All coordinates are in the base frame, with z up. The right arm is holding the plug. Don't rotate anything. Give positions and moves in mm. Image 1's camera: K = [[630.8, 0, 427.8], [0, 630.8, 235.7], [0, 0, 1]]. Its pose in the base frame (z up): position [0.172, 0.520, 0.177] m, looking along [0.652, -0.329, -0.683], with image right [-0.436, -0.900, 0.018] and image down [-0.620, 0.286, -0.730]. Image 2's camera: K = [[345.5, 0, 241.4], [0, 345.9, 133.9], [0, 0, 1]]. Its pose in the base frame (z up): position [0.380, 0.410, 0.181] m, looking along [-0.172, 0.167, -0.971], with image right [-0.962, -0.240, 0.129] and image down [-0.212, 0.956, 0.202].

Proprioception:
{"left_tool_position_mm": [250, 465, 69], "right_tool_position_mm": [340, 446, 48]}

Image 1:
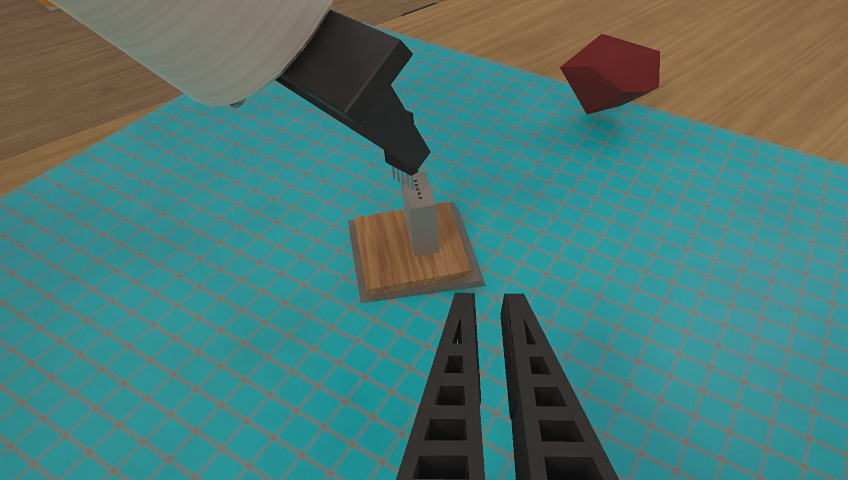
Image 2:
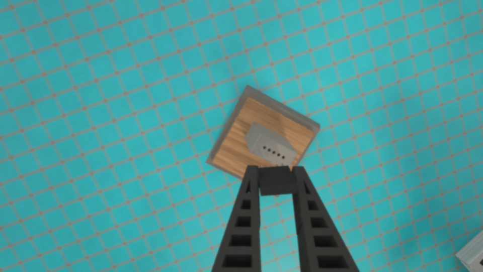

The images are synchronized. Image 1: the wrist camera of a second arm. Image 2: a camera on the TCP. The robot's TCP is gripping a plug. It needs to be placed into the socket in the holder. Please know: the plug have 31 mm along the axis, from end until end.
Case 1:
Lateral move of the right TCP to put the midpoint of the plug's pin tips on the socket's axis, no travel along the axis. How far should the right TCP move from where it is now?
[-1, -5, 0]

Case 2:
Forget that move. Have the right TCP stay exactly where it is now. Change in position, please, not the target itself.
[0, 0, 0]
